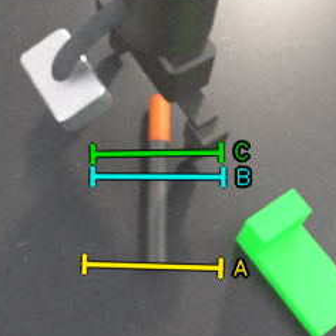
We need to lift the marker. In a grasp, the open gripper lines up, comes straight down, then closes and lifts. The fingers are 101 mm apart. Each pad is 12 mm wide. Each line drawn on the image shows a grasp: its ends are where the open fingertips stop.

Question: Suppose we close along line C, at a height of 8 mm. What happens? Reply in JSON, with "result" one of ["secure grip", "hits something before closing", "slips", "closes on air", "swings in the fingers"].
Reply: {"result": "secure grip"}
